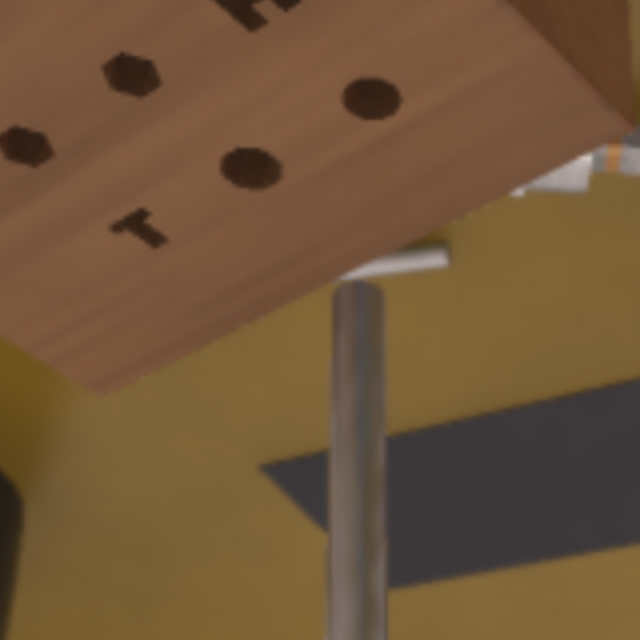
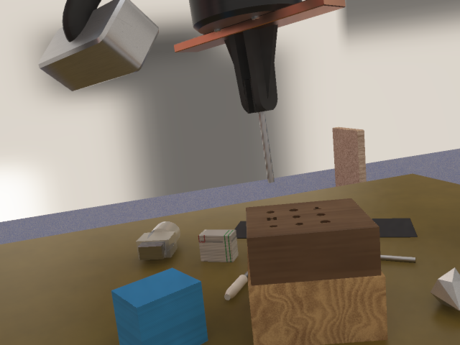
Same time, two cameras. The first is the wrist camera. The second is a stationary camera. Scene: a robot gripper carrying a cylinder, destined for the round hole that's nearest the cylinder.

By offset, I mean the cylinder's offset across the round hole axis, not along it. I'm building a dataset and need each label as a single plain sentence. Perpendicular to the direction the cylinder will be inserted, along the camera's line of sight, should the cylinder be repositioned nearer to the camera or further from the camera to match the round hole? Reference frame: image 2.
It should be repositioned nearer to the camera.

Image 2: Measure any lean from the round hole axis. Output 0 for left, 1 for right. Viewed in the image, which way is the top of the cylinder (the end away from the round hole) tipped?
0

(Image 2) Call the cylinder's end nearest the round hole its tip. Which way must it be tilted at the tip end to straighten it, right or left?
left

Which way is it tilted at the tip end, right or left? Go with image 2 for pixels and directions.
right

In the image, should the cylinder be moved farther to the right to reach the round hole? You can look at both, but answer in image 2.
No

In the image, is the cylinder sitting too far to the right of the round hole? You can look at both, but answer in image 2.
Yes

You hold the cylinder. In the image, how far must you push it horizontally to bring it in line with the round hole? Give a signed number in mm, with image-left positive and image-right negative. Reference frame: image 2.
+2 mm

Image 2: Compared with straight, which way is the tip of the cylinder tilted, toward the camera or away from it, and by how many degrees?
Toward the camera, 3°

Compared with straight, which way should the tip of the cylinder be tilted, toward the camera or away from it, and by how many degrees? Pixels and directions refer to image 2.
Away from the camera, 3°
